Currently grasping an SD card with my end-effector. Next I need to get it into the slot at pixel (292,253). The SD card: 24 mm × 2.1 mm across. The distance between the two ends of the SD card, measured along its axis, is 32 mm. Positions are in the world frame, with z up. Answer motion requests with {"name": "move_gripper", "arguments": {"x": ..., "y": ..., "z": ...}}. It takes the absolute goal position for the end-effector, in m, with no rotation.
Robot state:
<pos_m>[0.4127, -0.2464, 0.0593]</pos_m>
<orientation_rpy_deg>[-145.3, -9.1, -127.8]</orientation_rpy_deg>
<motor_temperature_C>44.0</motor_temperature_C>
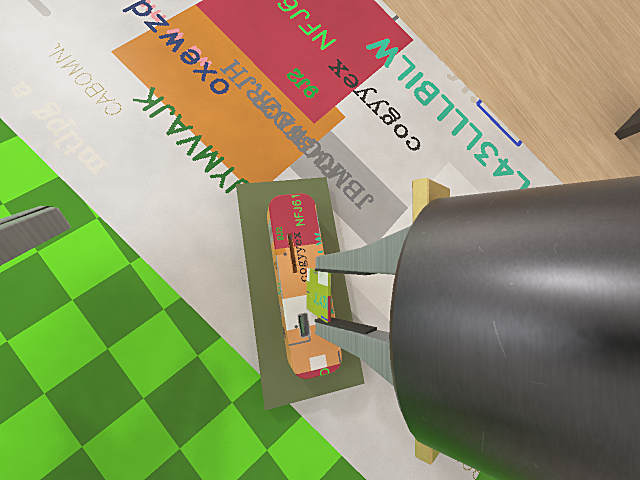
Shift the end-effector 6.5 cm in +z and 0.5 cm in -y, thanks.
{"name": "move_gripper", "arguments": {"x": 0.4127, "y": -0.2514, "z": 0.1243}}
